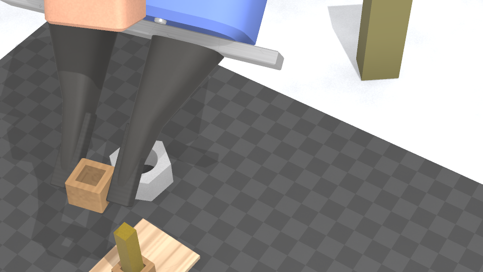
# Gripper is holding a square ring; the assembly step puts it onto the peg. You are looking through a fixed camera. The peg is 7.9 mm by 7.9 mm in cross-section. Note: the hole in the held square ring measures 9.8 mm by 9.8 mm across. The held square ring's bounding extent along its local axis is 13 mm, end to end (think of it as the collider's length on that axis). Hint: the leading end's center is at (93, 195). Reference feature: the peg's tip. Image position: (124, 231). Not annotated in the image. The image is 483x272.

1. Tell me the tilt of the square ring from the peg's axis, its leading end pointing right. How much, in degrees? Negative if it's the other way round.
-4
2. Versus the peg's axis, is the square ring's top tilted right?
Yes
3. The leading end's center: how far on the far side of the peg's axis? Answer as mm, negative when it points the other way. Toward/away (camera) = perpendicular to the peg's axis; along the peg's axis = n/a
-9.6
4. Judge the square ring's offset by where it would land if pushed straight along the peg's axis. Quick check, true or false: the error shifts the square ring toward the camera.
True
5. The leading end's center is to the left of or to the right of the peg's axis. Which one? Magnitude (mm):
Left, 9.9 mm
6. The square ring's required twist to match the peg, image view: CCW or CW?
CW
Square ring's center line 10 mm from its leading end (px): (91, 180)
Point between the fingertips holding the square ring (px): (91, 195)
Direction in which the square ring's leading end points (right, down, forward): [-0.03, 0.72, 0.70]
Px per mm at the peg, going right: 2.1
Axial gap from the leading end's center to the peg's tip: 45.5 mm
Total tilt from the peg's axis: 6 degrees
